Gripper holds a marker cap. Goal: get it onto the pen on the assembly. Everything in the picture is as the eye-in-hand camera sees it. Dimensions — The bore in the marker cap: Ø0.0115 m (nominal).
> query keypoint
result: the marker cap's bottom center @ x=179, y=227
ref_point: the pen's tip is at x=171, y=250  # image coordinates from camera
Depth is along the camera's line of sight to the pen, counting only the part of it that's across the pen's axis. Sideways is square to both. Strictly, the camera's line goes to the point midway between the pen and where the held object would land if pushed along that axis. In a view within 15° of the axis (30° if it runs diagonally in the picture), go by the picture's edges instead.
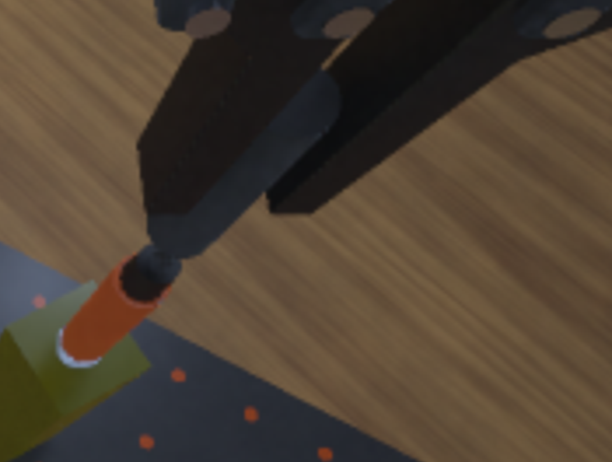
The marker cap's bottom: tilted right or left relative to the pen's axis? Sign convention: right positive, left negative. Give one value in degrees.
1

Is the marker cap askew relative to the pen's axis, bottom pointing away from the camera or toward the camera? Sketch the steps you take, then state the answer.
If it were straight, the marker cap would be seen about 33° from end-on
It's seen about 31° from end-on
Its back end leans 33 - 31 = 2° toward the camera, so its bottom points away from the camera
=> away

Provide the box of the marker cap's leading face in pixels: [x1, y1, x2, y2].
[145, 197, 214, 259]

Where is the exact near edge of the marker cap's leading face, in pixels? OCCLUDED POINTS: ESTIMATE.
x=158, y=250

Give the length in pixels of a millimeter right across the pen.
4.9

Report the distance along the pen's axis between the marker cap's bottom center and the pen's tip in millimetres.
5.9 mm

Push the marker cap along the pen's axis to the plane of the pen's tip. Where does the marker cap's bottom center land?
x=168, y=240

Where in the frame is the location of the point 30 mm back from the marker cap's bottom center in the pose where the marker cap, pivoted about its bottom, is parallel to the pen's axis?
x=253, y=149

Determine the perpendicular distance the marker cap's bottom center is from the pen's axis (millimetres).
2.4 mm
